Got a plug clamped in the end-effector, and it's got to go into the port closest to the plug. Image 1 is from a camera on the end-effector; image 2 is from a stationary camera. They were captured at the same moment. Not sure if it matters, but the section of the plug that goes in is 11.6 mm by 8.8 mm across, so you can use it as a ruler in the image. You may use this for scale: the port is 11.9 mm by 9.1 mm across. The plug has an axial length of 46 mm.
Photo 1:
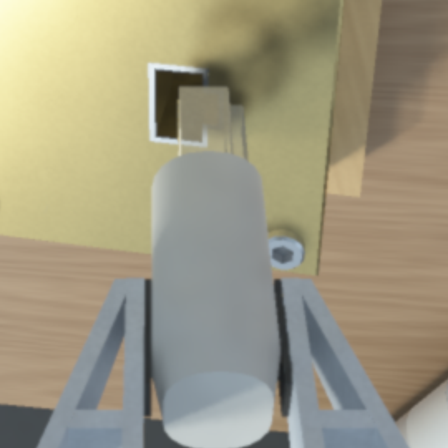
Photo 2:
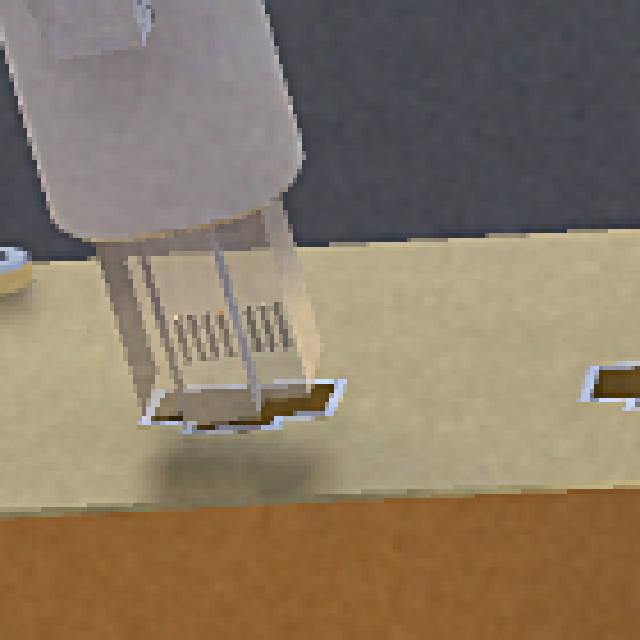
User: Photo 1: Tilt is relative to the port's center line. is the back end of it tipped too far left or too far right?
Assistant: right

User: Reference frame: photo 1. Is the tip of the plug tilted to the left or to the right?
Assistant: The tip is tilted to the left.

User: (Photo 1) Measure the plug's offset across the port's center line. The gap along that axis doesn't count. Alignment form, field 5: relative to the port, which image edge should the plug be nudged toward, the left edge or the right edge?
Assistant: Left edge

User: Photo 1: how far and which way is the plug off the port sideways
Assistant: 3.7 mm right

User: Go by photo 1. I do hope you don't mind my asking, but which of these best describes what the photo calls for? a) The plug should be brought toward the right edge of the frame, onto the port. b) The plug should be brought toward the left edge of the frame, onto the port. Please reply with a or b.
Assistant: b

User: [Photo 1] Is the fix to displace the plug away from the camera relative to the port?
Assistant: Yes

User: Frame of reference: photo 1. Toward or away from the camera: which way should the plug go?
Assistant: Away from the camera

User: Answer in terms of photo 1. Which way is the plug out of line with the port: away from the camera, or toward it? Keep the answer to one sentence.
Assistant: It is out of line toward the camera.

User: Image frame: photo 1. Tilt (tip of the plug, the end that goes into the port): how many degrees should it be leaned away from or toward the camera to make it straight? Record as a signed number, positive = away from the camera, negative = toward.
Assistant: 4°
